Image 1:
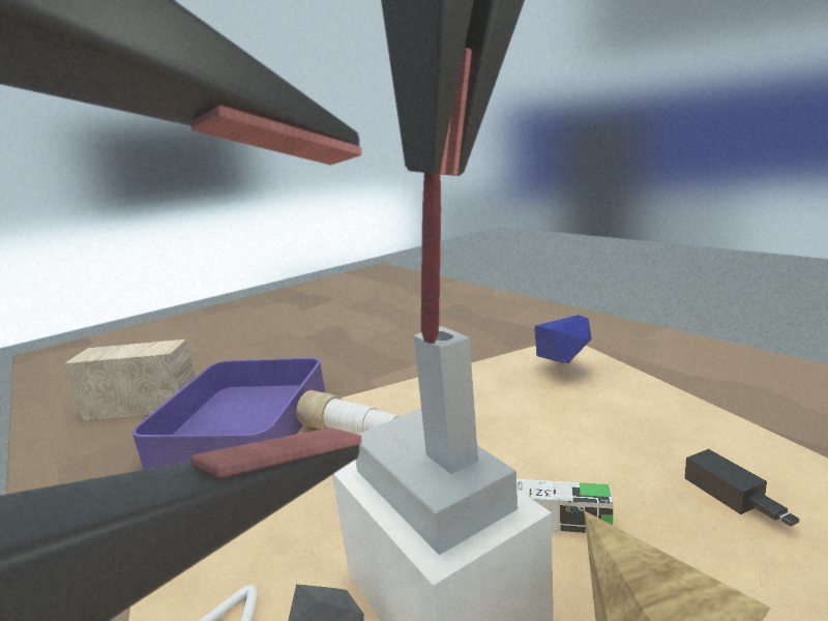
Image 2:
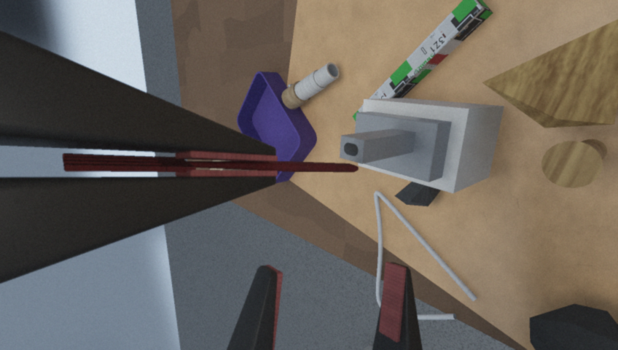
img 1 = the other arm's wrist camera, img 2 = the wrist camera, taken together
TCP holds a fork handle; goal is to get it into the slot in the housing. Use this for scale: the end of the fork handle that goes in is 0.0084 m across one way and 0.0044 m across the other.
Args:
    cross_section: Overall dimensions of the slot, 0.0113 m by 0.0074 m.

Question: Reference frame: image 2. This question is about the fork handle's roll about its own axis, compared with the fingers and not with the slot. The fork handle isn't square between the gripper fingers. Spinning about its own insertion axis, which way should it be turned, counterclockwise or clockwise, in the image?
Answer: counterclockwise
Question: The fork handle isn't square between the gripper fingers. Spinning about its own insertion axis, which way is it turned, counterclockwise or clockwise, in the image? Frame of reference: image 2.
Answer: clockwise
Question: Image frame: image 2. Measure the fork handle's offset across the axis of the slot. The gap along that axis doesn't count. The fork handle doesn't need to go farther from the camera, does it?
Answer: Yes, it does.
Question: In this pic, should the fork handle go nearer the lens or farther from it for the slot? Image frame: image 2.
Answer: Farther
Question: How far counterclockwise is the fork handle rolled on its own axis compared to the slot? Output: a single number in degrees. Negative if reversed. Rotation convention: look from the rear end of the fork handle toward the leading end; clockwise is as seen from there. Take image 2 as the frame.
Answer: 1
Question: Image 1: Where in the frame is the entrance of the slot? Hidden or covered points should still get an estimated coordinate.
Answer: (441, 335)
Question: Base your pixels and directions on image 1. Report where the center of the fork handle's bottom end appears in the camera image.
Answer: (429, 342)
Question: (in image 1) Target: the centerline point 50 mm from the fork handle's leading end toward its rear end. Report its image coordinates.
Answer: (431, 203)
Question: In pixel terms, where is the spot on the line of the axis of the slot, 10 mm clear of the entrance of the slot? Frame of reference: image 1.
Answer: (438, 311)
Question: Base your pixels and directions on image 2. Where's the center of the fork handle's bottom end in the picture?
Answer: (355, 167)
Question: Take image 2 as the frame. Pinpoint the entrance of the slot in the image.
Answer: (350, 149)
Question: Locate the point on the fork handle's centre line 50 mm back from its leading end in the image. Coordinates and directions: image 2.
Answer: (285, 166)
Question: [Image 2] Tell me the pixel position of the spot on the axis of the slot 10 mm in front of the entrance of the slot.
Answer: (339, 151)
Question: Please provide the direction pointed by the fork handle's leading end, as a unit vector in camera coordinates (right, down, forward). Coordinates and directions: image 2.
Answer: [0.77, 0.00, 0.64]
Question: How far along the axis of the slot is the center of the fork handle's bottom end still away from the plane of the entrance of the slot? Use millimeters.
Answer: 2.0 mm
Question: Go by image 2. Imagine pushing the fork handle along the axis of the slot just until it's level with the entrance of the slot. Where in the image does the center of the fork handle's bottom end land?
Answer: (357, 167)
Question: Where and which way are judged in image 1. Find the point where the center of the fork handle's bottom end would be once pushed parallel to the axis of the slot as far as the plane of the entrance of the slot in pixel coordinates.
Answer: (430, 347)
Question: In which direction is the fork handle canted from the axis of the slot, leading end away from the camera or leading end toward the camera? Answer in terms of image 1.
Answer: Toward
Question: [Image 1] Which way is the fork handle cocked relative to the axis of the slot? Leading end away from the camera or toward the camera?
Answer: Toward
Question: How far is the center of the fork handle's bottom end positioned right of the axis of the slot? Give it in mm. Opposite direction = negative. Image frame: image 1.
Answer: -4.5
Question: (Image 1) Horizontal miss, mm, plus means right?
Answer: -4.5 mm
